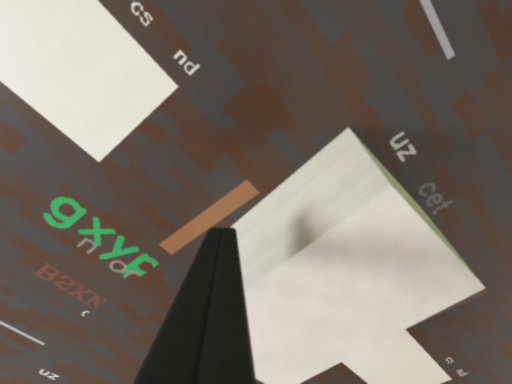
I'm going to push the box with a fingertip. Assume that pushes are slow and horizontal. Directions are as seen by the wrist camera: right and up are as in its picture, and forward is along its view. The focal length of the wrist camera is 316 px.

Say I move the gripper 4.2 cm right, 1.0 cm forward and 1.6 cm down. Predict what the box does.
It slides, and turns clockwise by about 15° (seen from above).
